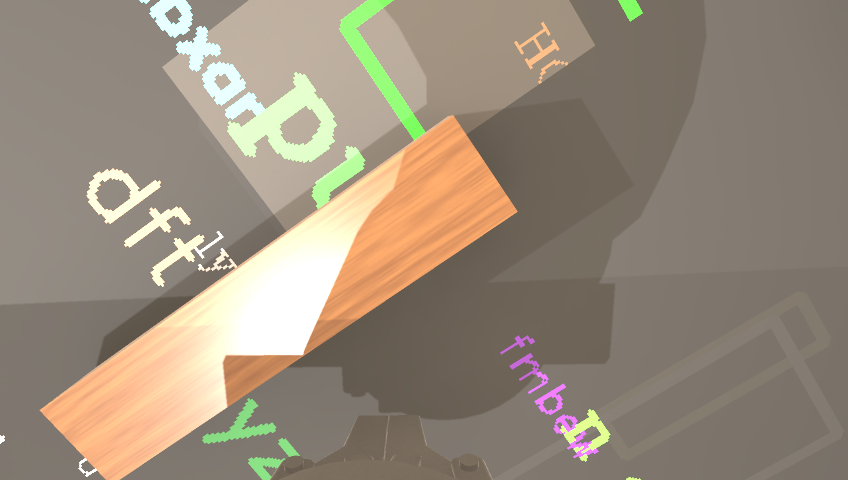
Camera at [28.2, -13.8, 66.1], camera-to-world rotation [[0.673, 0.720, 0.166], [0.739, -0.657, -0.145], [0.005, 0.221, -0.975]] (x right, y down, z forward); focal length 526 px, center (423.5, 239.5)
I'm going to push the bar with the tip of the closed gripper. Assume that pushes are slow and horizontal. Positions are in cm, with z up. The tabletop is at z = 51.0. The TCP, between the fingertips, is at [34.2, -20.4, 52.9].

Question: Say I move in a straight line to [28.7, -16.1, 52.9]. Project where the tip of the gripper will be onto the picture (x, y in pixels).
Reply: [367, 200]

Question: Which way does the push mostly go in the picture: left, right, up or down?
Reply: up

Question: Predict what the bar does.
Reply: It slides, and turns counterclockwise by about 25° (seen from above).
